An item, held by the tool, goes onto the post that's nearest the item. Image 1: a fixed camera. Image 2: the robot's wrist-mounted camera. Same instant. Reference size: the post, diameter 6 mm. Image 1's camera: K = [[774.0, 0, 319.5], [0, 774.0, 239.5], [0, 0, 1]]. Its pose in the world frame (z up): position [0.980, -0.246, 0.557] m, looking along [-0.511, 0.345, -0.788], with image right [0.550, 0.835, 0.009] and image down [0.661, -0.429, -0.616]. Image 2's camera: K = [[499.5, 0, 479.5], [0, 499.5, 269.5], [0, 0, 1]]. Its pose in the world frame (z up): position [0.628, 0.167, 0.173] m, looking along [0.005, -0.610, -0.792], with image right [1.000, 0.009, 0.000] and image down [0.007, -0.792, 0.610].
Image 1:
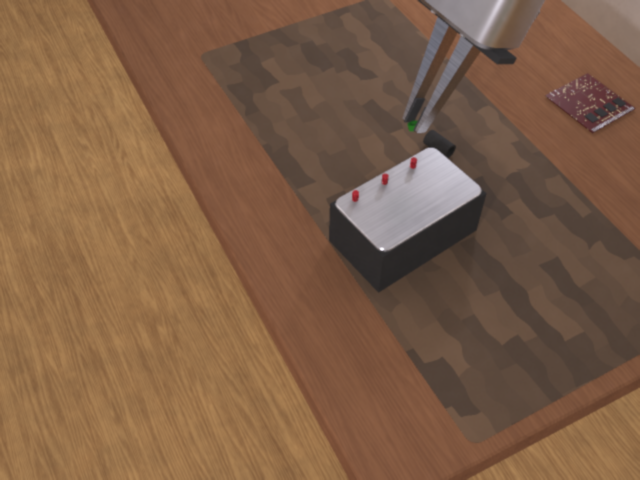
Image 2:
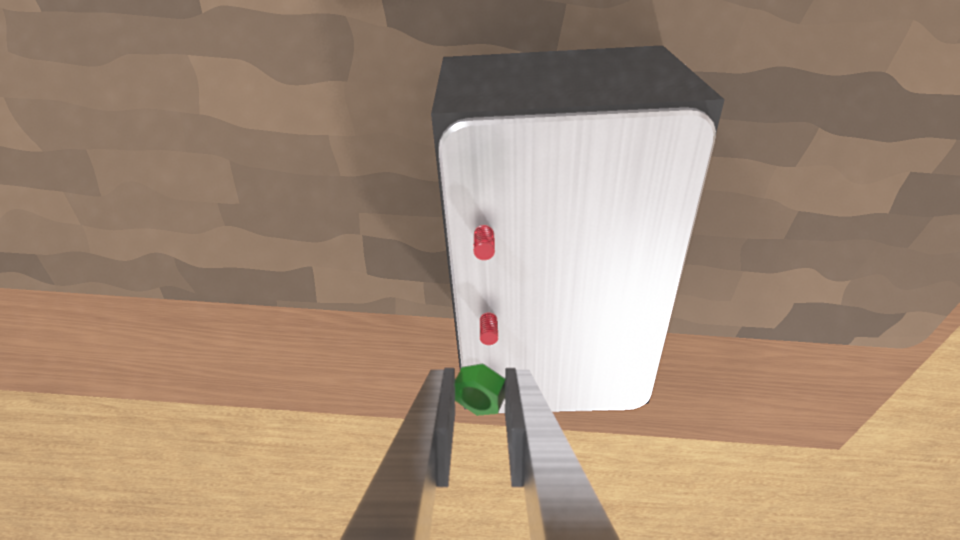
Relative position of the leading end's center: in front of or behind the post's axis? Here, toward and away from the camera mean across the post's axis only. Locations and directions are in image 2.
behind
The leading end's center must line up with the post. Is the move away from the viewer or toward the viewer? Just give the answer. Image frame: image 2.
toward
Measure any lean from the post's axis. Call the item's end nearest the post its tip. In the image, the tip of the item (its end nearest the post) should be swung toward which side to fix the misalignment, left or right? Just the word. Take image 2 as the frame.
left
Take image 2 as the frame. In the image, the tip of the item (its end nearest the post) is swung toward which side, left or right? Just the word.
right
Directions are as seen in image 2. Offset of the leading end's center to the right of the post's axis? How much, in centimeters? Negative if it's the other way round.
0.0
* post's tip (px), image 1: (414, 159)
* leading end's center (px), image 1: (414, 128)
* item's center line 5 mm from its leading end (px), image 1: (413, 123)
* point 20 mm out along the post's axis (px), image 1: (416, 143)
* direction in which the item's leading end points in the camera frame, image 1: [0.20, 0.81, 0.55]
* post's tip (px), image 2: (484, 252)
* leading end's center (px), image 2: (484, 380)
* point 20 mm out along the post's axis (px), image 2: (484, 301)
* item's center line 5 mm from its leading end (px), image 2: (475, 398)
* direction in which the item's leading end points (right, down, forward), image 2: [0.37, -0.57, 0.73]
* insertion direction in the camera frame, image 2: [0.00, -0.61, 0.79]
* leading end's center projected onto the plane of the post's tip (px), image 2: (483, 266)
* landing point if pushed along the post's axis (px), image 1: (409, 161)
